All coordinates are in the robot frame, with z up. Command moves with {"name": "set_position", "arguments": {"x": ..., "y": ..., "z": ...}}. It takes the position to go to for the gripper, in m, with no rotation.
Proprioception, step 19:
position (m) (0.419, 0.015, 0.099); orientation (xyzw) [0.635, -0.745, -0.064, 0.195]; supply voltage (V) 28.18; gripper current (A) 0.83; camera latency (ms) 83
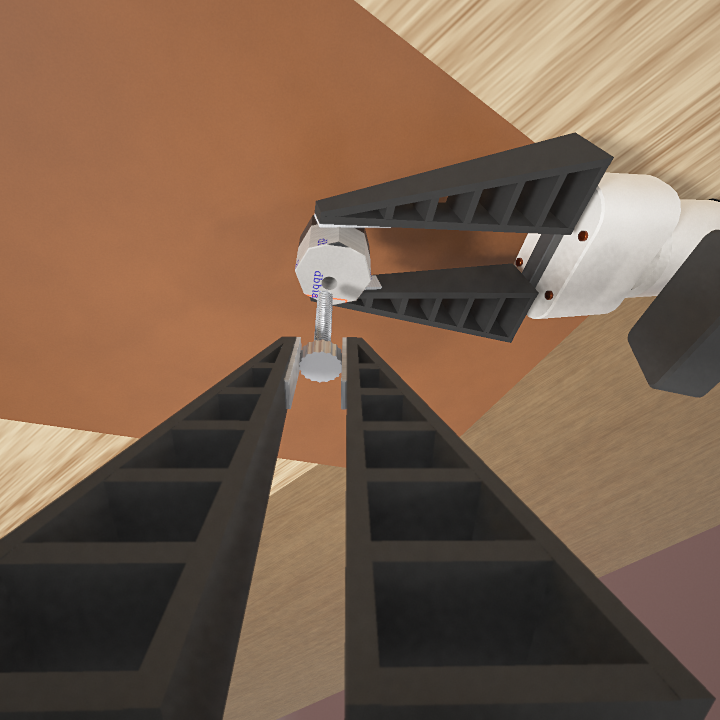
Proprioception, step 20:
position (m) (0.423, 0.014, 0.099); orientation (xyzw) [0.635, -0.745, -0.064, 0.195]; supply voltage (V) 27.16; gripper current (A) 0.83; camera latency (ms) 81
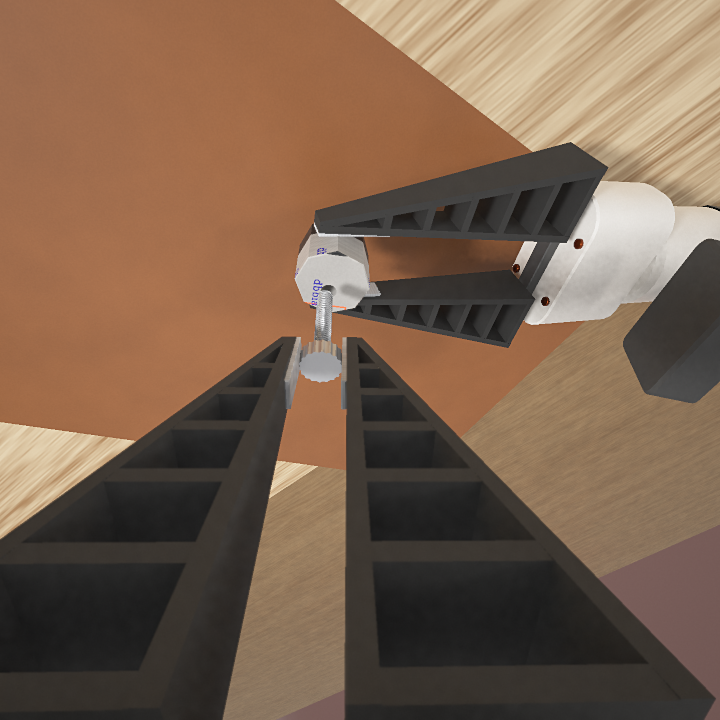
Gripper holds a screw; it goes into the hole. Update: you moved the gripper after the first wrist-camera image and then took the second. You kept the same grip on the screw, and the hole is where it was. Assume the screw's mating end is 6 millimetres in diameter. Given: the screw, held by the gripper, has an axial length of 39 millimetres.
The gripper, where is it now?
(0.423, 0.014, 0.099)

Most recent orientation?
[0.635, -0.745, -0.064, 0.195]

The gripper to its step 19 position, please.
{"name": "set_position", "arguments": {"x": 0.419, "y": 0.015, "z": 0.099}}
